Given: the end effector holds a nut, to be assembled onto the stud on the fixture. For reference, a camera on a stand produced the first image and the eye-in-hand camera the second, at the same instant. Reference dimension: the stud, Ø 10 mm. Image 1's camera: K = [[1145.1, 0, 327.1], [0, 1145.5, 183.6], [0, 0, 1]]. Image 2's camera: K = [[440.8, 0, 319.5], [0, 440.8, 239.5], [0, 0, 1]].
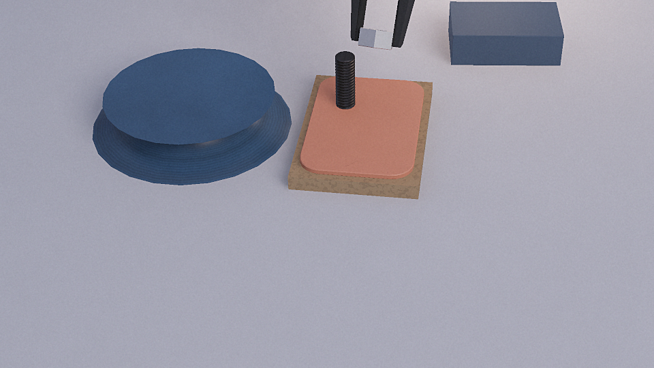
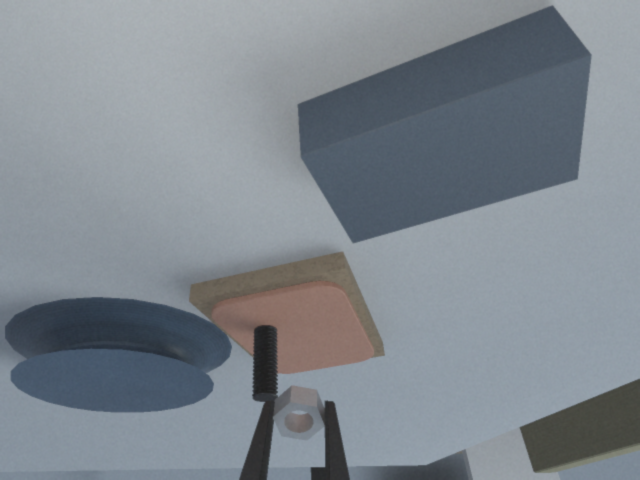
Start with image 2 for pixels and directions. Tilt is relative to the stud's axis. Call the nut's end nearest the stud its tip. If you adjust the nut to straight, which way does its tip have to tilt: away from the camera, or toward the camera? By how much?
Toward the camera, 30 degrees
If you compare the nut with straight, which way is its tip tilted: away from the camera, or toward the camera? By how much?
Away from the camera, 30 degrees
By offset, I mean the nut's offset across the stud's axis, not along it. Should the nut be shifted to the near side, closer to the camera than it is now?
No
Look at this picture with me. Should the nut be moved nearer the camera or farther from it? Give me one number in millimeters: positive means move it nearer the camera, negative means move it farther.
-7 mm
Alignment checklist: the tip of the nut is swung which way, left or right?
right
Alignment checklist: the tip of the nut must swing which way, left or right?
left
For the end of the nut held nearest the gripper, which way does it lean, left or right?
left
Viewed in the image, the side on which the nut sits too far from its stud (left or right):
Right
